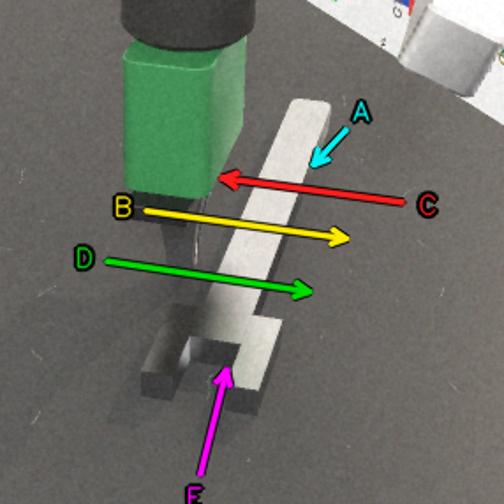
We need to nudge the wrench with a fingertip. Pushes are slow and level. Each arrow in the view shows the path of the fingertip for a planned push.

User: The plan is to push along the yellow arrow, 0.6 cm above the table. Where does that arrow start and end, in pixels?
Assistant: From (146, 210) to (346, 238)

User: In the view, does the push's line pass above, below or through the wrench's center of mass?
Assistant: Above it

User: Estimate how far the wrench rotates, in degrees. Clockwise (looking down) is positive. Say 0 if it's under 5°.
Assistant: 21
